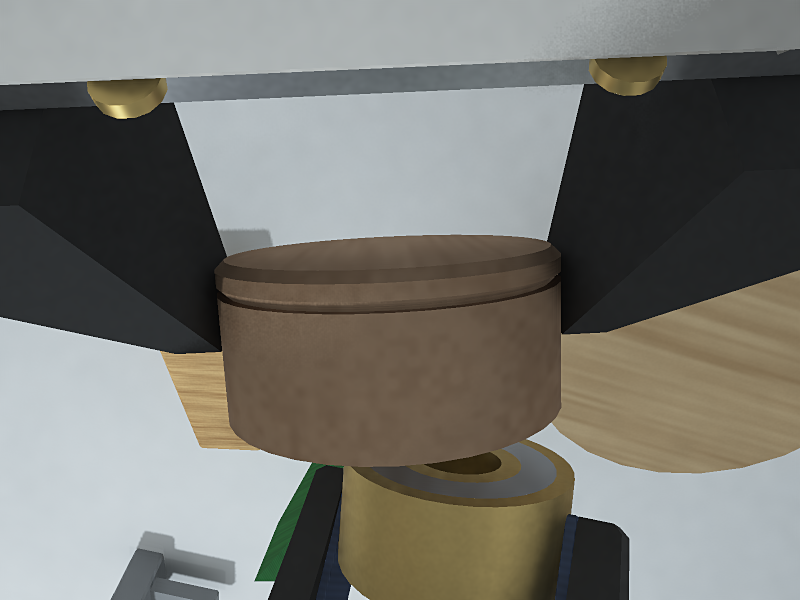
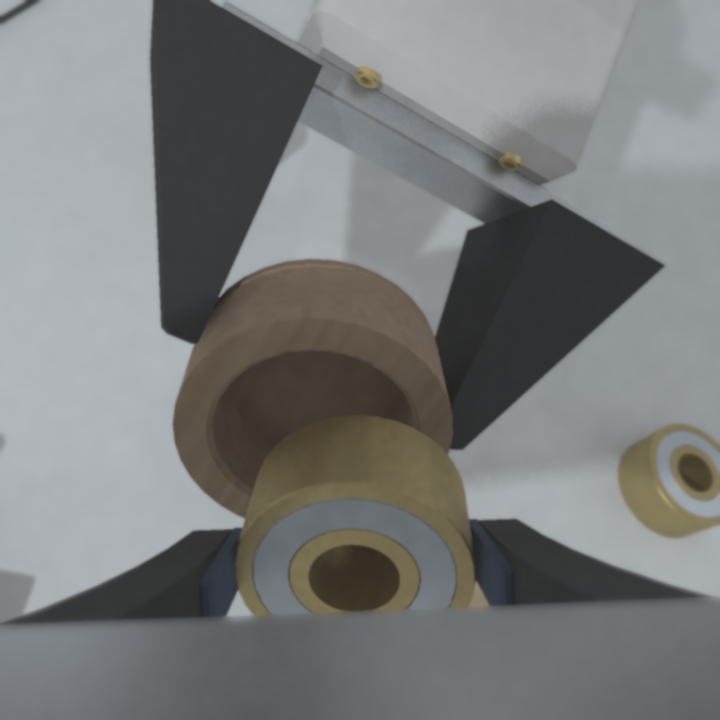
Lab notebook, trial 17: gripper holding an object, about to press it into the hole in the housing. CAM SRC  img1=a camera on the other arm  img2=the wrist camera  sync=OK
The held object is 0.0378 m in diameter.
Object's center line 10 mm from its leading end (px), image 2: (356, 543)
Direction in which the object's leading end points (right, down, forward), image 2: [0.04, -0.47, 0.88]
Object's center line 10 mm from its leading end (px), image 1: (453, 515)
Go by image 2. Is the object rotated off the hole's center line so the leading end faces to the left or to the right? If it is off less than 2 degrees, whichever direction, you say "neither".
Right
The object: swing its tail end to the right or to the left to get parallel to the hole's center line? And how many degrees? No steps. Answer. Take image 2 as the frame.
4 degrees right
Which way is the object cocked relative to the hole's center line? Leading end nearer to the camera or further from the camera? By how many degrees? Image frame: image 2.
7 degrees further
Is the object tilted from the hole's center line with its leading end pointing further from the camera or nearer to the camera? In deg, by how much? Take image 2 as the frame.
7 degrees further
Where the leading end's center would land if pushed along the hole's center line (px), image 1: (456, 391)
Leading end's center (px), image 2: (359, 504)
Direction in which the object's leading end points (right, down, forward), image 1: [0.07, -0.99, -0.11]
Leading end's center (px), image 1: (458, 457)
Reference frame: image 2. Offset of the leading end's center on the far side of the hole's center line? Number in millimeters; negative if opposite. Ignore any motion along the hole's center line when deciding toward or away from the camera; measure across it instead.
5.7
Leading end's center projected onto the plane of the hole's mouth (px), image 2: (357, 460)
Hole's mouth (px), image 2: (314, 438)
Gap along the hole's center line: 11.5 mm
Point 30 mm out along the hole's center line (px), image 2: (309, 568)
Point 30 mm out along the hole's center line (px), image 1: (403, 566)
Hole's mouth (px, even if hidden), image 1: (395, 396)
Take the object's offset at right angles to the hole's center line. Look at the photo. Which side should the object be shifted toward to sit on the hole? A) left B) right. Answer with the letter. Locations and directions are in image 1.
A
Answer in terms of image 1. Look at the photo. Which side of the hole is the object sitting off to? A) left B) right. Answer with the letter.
B
